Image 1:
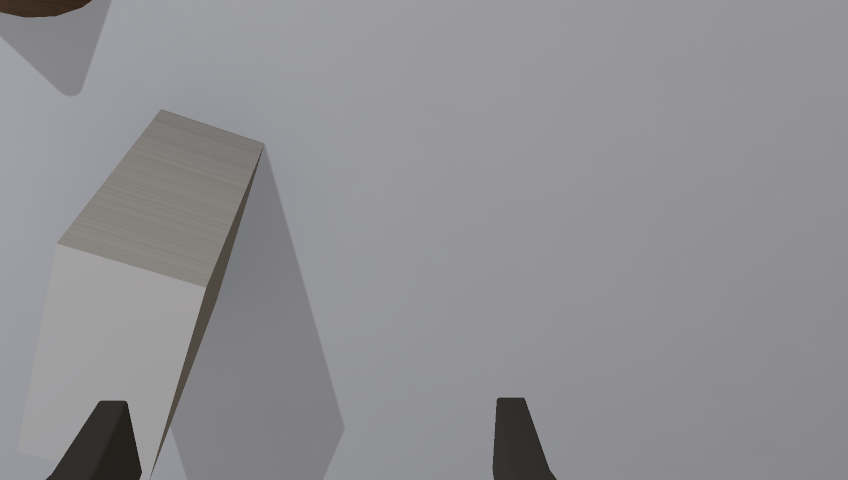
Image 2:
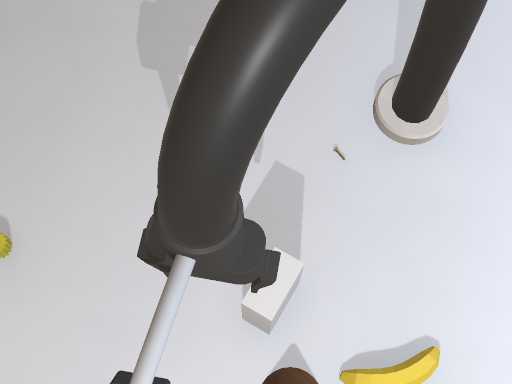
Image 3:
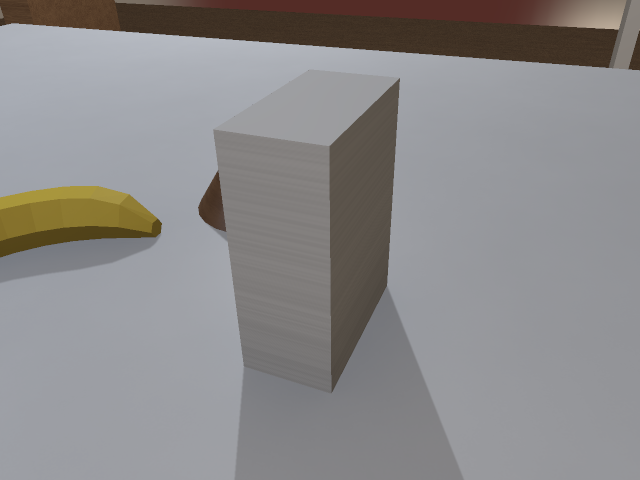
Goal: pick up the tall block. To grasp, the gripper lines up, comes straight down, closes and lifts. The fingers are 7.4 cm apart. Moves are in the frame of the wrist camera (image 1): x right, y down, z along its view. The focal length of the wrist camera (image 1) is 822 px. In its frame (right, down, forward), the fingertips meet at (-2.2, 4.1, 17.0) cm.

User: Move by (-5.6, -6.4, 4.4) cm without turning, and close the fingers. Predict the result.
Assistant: It slips out as the fingers close.
